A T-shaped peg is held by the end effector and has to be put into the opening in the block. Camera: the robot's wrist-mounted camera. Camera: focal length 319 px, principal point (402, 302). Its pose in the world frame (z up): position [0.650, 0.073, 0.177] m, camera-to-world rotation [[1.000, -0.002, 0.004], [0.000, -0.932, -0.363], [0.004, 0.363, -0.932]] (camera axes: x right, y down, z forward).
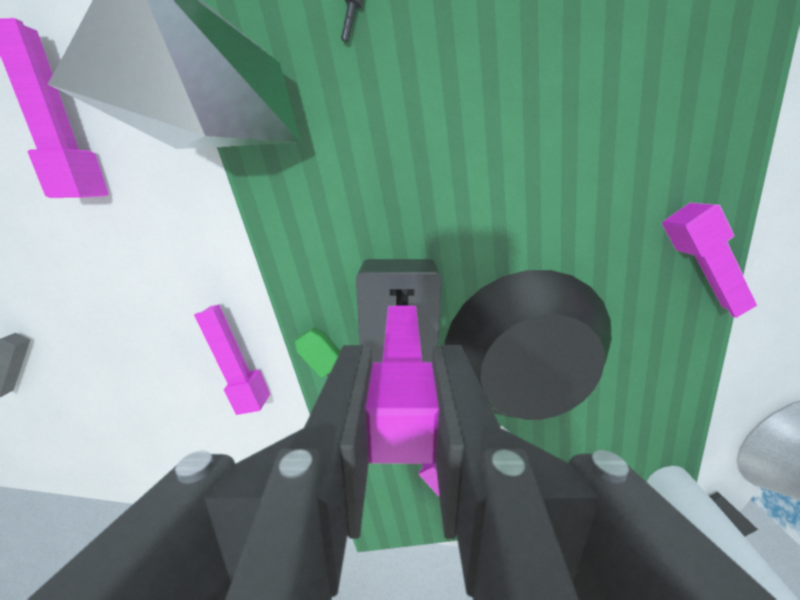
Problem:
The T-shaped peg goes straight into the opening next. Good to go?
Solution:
Yes. It's lined up and straight, so push it straight in.
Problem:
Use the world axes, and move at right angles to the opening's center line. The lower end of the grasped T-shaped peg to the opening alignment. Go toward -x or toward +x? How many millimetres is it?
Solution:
0 mm
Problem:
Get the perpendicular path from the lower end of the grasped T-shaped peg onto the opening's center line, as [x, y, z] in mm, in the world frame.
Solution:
[0.0, 0.0, 0.0]
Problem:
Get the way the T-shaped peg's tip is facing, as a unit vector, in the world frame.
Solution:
[0.00, 0.00, -1.00]
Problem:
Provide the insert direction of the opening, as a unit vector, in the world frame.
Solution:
[0.00, 0.00, -1.00]
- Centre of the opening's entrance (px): (402, 300)
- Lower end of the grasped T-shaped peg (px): (402, 318)
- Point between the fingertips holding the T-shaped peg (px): (402, 381)
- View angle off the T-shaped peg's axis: 24°
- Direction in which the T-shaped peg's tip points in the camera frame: [0.00, -0.36, 0.93]
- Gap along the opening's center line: 22 mm
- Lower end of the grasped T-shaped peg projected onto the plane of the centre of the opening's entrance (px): (402, 300)
